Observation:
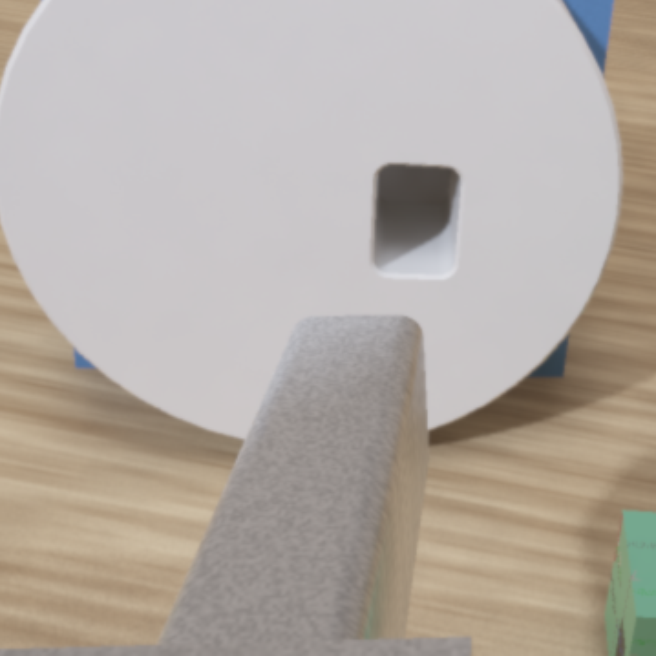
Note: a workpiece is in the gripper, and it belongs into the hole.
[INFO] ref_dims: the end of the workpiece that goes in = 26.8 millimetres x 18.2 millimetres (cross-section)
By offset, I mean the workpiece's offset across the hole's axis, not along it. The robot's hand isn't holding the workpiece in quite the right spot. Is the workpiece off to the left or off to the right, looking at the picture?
It's off to the left.
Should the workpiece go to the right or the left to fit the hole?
It should go to the right.
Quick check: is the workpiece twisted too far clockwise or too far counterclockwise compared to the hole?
counterclockwise
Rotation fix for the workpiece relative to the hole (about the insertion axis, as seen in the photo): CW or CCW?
CW
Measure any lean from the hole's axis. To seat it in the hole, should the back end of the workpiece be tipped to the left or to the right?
right
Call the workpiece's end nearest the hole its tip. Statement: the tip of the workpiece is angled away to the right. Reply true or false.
true
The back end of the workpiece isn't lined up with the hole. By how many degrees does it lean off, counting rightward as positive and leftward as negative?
-5.7°
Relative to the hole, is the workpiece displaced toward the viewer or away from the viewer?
Toward the viewer
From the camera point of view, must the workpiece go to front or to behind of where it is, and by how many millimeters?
To behind, 14.3 mm
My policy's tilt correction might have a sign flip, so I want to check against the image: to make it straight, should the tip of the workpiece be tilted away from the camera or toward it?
The tip should be tilted toward the camera.
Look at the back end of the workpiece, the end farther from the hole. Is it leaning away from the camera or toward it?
Toward it
